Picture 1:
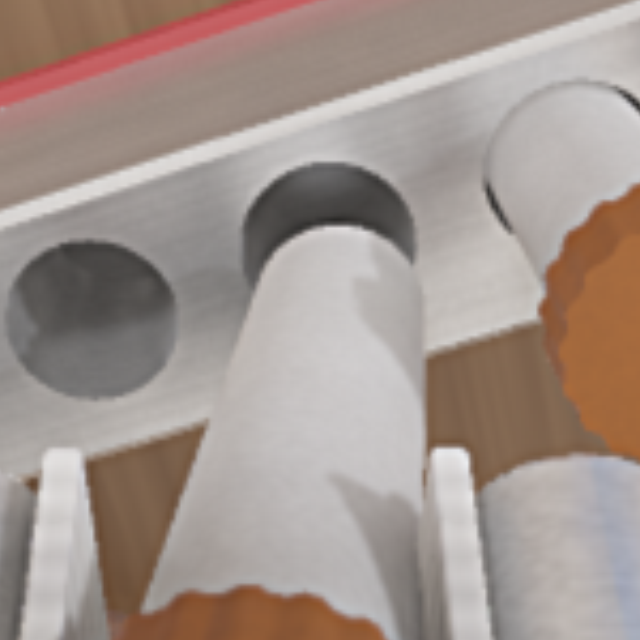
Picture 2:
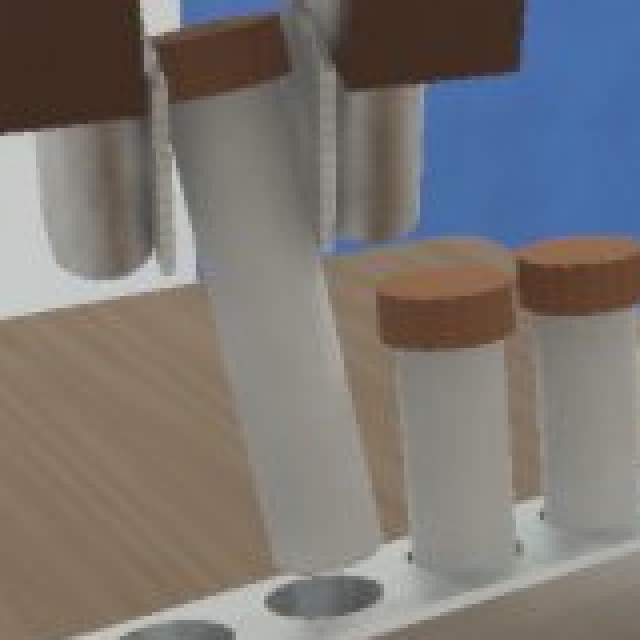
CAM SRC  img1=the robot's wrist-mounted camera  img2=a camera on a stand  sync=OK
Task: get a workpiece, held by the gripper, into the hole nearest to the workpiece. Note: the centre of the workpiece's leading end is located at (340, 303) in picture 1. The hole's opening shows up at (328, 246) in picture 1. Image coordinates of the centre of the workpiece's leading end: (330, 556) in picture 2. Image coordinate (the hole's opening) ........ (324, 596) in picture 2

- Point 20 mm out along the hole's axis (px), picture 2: (311, 472)
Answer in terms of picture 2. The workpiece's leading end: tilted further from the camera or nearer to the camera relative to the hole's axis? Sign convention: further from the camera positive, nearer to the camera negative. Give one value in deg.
-1
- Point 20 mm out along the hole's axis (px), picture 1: (338, 322)
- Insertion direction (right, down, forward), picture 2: [0.08, 0.92, 0.39]
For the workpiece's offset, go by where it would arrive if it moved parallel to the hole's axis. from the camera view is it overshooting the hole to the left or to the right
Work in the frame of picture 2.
to the right
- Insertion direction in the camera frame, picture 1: [0.00, -0.35, 0.94]
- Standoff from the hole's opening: 7.5 mm
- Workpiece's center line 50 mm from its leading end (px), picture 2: (253, 233)
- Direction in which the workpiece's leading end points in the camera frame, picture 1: [0.12, -0.30, 0.95]
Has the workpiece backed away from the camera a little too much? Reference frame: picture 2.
No
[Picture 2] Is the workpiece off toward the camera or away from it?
toward
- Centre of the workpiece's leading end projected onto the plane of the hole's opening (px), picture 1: (336, 275)
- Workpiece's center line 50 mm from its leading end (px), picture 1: (295, 556)
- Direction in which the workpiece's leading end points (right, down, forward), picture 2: [0.20, 0.91, 0.37]
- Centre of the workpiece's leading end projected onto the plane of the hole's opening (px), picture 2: (334, 602)
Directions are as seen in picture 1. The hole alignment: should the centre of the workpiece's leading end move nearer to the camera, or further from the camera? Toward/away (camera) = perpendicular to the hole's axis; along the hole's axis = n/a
Nearer
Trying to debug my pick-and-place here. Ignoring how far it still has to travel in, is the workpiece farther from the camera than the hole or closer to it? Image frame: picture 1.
Farther
